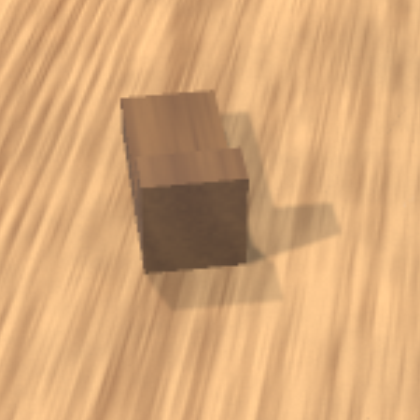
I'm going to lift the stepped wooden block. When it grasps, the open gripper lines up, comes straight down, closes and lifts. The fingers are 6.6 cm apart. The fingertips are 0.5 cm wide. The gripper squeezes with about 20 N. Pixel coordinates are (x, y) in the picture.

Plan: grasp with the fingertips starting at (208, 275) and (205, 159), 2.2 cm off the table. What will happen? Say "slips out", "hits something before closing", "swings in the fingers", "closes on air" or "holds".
holds
